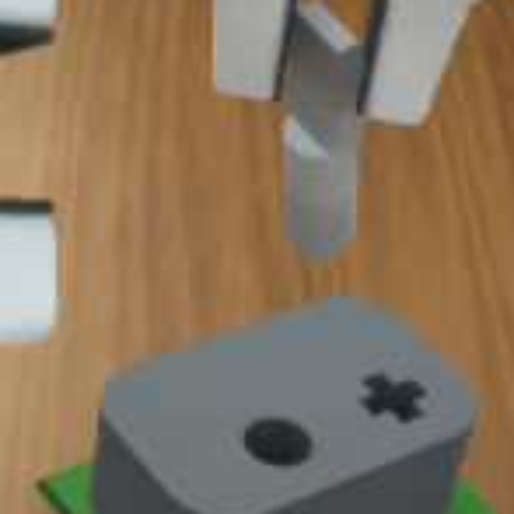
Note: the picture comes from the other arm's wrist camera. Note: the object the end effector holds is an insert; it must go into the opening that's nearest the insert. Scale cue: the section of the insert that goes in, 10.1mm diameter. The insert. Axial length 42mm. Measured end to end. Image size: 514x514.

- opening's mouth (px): (278, 442)
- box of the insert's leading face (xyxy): [295, 225, 339, 260]
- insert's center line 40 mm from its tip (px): (326, 35)
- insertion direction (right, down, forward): [-0.13, 0.75, 0.65]
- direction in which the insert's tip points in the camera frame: [0.02, 0.58, 0.81]
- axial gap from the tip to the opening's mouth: 34 mm
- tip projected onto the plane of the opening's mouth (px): (281, 422)
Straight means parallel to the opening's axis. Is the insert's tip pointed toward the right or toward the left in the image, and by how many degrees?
Toward the right, 6°
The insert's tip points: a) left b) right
b
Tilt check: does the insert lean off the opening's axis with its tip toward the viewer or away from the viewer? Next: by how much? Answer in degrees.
away, 15°
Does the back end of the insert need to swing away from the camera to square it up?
Yes
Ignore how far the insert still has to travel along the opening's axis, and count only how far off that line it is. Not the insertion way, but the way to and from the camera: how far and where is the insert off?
4 mm too far from the camera
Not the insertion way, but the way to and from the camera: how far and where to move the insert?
4 mm closer to the camera
